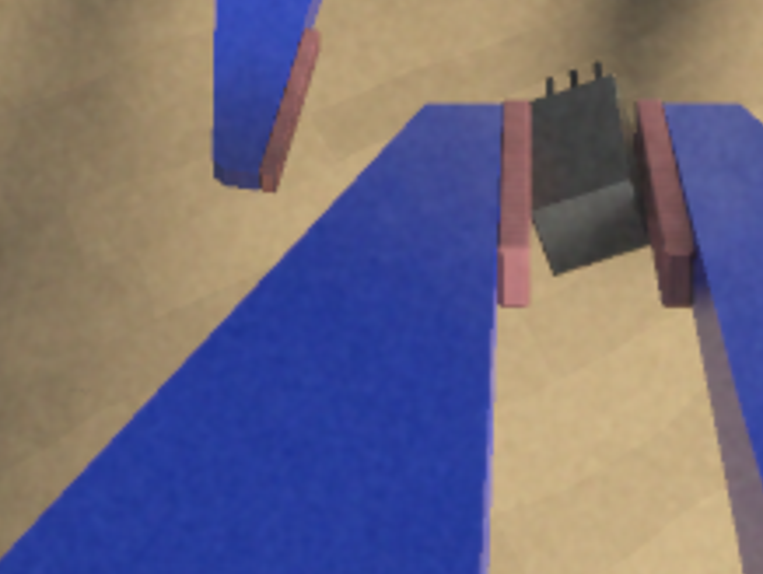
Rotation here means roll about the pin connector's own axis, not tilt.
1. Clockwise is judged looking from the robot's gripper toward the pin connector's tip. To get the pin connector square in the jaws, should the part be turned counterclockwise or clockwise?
clockwise

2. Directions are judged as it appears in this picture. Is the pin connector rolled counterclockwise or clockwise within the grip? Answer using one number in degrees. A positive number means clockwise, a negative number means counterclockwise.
-19
